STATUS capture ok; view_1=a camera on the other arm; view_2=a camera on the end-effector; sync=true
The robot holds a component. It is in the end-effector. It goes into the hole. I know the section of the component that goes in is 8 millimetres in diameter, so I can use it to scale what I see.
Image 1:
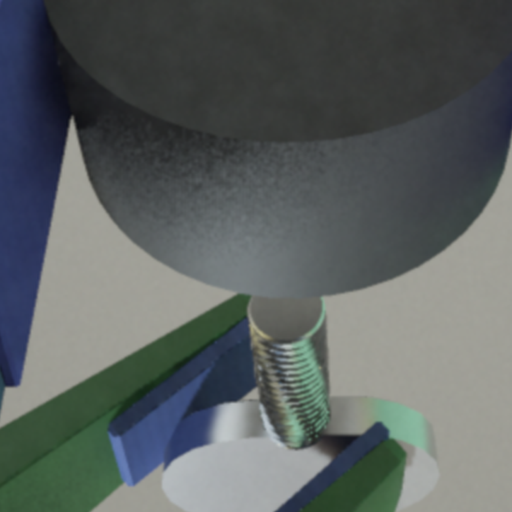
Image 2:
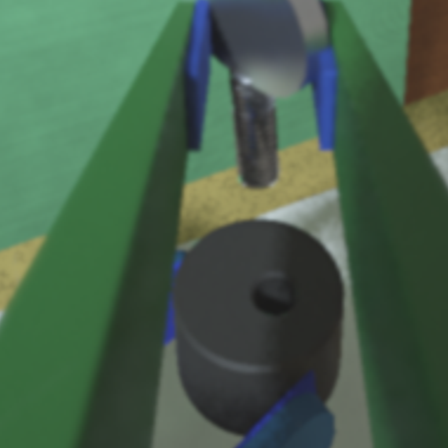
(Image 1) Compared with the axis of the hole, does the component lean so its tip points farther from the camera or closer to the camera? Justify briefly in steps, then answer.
Tip at (286, 307)
30 mm back along its center line: (299, 447)
If it were straight, that would be at (291, 437)
The difference has a component of 10.2 px closer to the camera
At about 8.22 px/mm, that's 10.2 / 8.22 = 1.2 mm
Its tail end leans asin(1.2 / 30) = 2° that way, so its tip points farther from the camera
Answer: farther
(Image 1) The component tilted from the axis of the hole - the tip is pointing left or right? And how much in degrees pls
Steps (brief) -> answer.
Tip at (286, 307)
30 mm back along its center line: (299, 447)
If it were straight, that would be at (291, 437)
The difference has a component of 6.7 px right
At about 8.49 px/mm, that's 6.7 / 8.49 = 0.8 mm
Its tail end leans asin(0.8 / 30) = 2° that way, so its tip points left
Answer: left, 2 degrees
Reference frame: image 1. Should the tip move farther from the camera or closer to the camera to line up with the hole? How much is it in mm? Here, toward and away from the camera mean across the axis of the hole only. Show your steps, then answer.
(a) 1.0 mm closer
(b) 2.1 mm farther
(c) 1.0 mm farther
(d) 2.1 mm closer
Image 1: tip at (286, 307), hole at (249, 105)
Image 2: tip at (258, 175), hole at (275, 292)
Let g be the gap along the axis, d the offset away from image 1's camera, and s the offset to the right in image 1
s ≈ 2.3 mm
In image 1 it looks 20.2 mm out along the axis: 0.64 g - 0.77 d + 0.01 s = 20.2
In image 2 it looks 18.6 mm out along the axis: 0.63 g + 0.49 d + 0.6 s = 18.6
Solving: g = 29.0 mm, d = -2.1 mm
Answer: b
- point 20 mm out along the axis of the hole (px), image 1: (258, 240)
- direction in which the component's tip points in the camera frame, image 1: [-0.03, -0.71, -0.70]
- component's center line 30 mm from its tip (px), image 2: (248, 32)
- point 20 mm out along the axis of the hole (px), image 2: (275, 215)
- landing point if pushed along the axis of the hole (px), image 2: (259, 290)
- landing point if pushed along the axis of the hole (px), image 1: (278, 124)
